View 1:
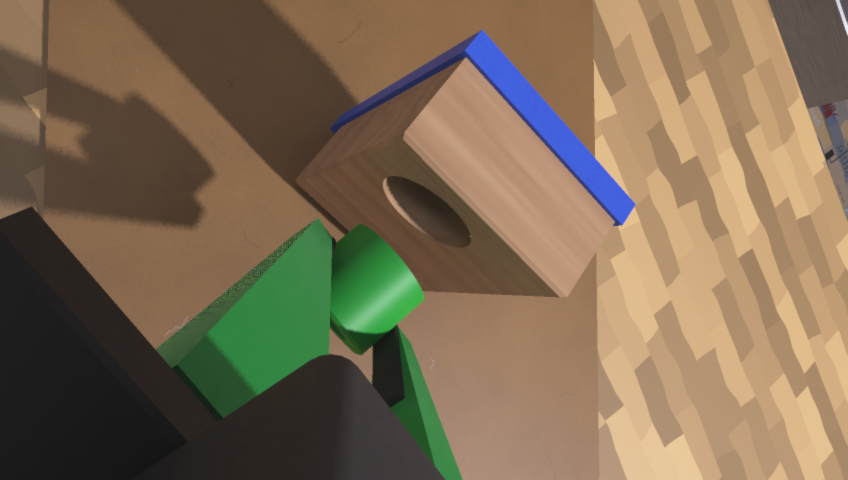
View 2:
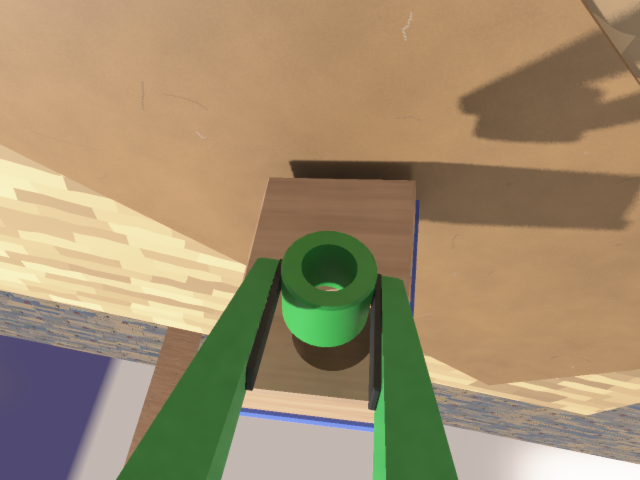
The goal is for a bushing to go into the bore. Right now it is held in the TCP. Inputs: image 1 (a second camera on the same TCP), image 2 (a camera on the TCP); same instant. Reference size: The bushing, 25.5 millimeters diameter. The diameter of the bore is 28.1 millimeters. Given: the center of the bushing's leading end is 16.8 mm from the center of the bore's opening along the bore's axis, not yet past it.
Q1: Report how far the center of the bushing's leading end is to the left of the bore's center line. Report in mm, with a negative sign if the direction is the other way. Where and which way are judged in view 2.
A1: 0.4
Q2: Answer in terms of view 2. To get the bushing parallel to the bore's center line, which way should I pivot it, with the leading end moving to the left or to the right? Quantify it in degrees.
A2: 12° right
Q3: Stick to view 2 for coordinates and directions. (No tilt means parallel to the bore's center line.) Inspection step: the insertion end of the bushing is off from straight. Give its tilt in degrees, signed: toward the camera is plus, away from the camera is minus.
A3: 2°
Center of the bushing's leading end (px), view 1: (390, 263)
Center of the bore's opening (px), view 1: (426, 213)
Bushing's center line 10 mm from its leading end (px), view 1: (360, 288)
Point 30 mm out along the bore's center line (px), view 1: (357, 302)
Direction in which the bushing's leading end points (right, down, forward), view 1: [0.73, -0.63, 0.26]
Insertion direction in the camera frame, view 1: [0.57, -0.76, 0.33]
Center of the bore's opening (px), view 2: (334, 328)
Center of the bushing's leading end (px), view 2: (325, 307)
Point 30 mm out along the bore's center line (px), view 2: (320, 287)
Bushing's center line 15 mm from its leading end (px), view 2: (328, 279)
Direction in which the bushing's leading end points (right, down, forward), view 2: [-0.04, 0.61, 0.79]
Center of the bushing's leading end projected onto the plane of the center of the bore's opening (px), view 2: (332, 328)
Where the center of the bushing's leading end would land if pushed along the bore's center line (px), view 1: (427, 214)
